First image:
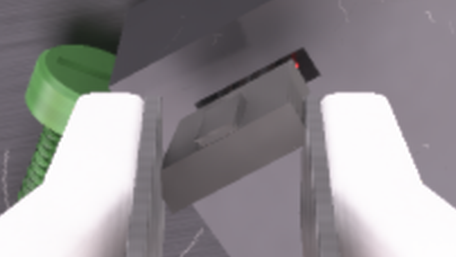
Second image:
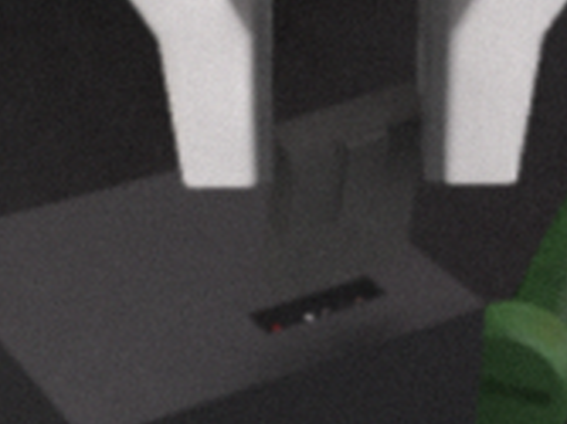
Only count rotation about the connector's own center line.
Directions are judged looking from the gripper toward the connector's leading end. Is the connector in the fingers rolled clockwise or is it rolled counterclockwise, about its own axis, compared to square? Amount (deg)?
counterclockwise, 30.0°

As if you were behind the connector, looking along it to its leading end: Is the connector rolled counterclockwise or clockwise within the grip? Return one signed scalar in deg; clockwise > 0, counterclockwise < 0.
-30.0

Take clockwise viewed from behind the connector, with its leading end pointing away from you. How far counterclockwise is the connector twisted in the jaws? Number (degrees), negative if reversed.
30.0
